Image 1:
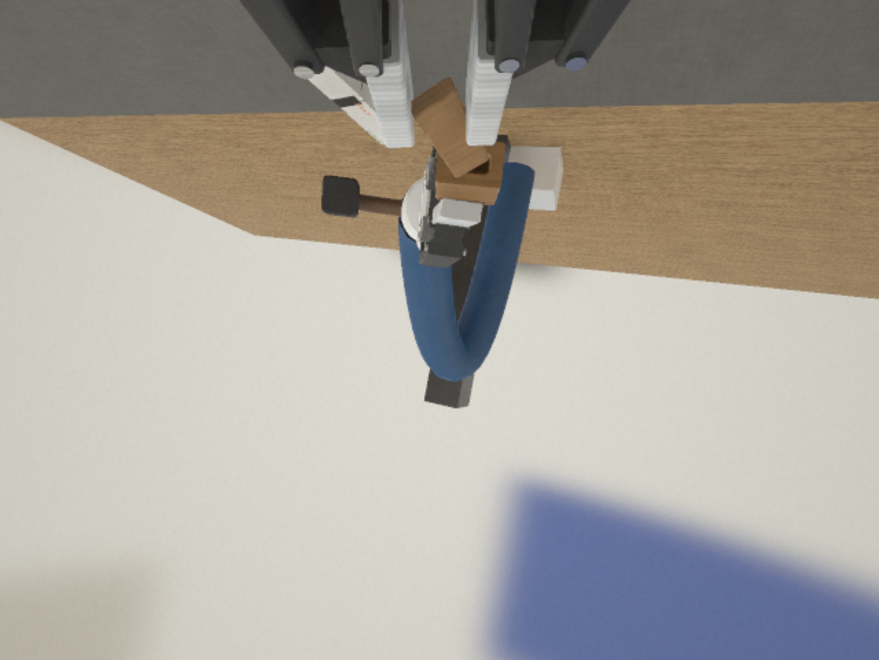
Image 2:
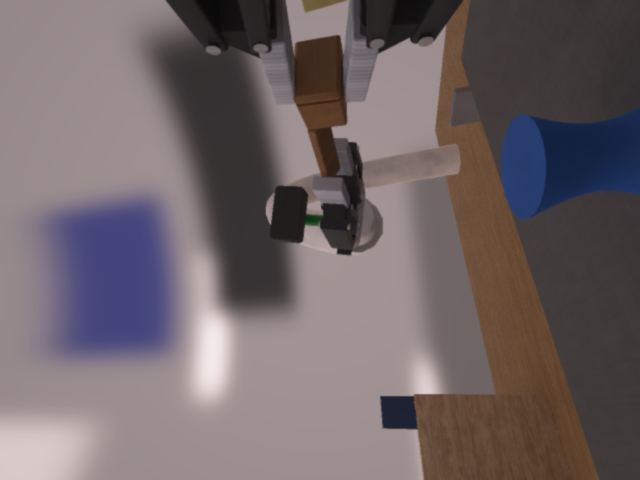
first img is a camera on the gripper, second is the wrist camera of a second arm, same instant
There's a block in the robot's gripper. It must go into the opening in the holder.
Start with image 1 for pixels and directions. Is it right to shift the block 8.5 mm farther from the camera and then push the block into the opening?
No. Swing the block's tail end 19° right, pivoting on its tip. Turn it 29° clockwise, as seen from its tail end. Then make that move, and slide it straight in.
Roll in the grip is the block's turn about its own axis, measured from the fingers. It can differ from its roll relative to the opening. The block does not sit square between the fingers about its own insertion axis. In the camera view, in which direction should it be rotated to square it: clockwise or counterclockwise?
Clockwise
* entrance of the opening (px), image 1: (470, 162)
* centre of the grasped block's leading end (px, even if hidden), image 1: (470, 163)
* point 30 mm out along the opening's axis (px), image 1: (475, 127)
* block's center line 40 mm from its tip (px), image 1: (435, 103)
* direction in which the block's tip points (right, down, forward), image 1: [0.35, 0.07, 0.93]
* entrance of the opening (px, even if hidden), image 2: (326, 100)
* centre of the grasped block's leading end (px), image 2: (317, 122)
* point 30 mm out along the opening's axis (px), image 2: (335, 131)
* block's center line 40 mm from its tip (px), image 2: (330, 171)
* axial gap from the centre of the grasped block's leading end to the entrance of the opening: 18.5 mm
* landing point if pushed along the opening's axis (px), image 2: (310, 103)
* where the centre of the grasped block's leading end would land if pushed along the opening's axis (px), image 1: (467, 181)
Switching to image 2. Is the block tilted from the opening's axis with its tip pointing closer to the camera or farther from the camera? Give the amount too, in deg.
farther, 19°
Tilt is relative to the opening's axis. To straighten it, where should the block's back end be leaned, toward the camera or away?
It should be leaned away from the camera.
